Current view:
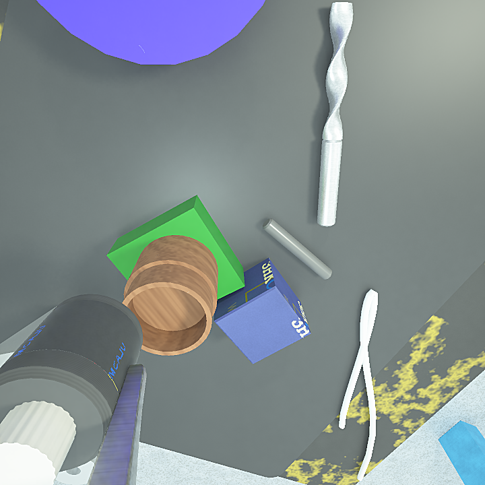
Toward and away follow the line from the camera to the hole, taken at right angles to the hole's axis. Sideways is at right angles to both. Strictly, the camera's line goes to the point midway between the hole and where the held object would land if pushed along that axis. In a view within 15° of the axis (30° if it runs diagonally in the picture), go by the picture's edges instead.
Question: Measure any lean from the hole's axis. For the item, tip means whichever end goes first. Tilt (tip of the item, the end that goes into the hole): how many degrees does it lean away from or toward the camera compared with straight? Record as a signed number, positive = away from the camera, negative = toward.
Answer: 8°

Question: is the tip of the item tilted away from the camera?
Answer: yes

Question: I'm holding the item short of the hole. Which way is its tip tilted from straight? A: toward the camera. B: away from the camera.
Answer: B

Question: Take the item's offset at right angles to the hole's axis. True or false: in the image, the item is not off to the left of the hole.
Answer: False

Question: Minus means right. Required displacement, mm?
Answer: -24.5 mm

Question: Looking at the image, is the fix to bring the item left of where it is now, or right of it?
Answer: The fix is to bring it right.

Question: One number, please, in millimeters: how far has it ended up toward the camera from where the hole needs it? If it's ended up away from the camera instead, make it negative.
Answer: +2.8 mm

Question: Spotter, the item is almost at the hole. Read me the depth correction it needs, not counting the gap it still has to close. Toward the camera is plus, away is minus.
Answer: -2.8 mm
